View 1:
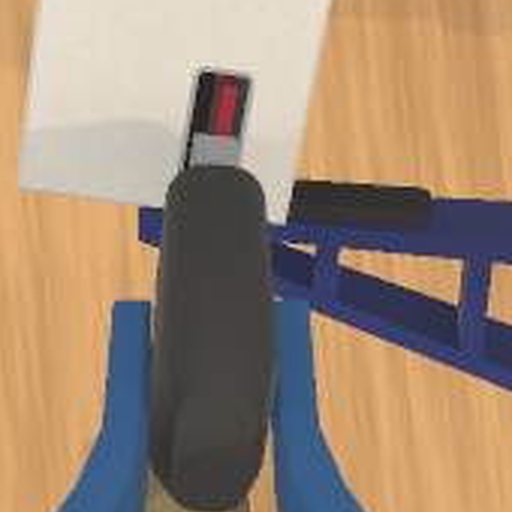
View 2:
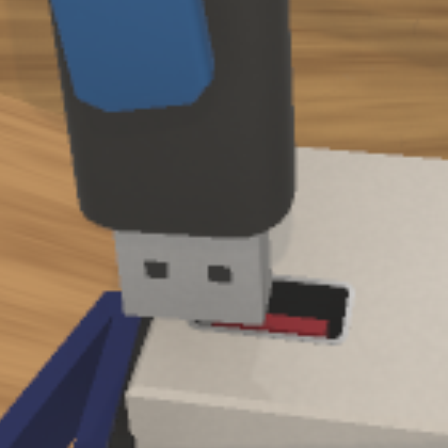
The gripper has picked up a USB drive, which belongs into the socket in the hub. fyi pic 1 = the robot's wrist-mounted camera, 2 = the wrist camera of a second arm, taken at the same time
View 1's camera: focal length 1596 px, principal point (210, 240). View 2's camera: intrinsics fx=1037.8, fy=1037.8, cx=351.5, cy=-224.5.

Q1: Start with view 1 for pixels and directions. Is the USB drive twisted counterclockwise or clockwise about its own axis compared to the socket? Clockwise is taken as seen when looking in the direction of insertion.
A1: counterclockwise

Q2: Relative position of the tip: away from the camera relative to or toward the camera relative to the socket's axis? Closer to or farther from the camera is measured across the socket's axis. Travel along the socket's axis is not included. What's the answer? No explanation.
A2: away

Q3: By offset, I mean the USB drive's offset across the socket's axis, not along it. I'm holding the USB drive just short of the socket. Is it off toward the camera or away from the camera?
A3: It's off away from the camera.

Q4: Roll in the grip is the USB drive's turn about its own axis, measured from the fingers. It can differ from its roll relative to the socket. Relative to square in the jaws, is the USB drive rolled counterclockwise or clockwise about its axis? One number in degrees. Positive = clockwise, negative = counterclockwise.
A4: 6.8

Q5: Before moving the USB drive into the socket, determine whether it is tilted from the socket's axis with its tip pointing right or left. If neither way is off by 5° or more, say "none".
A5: none

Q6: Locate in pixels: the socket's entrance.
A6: (215, 131)

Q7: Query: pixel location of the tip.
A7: (208, 186)

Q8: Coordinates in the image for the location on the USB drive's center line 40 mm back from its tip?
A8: (212, 405)

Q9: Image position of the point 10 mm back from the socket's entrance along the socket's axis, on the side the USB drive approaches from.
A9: (216, 174)

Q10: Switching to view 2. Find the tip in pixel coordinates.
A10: (199, 299)

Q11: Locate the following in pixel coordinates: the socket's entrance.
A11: (271, 305)

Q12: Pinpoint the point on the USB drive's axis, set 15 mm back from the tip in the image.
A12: (186, 163)

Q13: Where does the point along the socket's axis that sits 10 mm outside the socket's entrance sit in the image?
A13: (266, 216)

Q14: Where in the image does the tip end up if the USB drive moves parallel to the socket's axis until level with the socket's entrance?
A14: (199, 301)

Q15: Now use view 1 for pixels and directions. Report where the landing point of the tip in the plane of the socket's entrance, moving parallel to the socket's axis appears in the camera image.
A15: (208, 186)
